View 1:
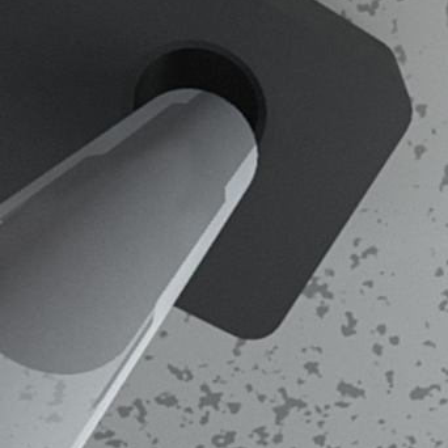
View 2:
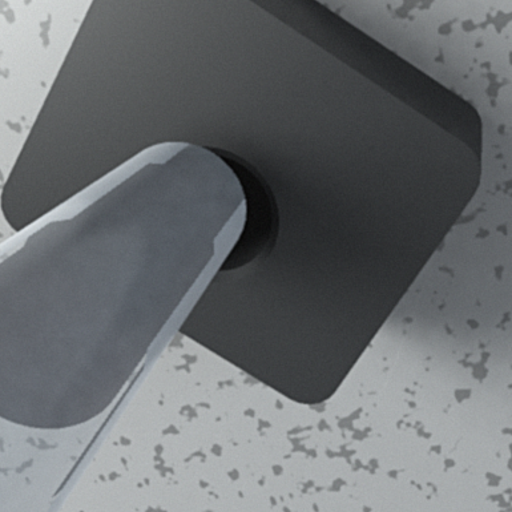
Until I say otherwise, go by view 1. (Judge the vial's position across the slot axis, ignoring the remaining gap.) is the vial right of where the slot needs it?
yes
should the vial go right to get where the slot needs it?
no
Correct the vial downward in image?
No
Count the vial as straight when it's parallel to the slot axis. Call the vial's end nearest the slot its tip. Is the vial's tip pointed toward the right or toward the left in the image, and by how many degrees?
Toward the right, 5°
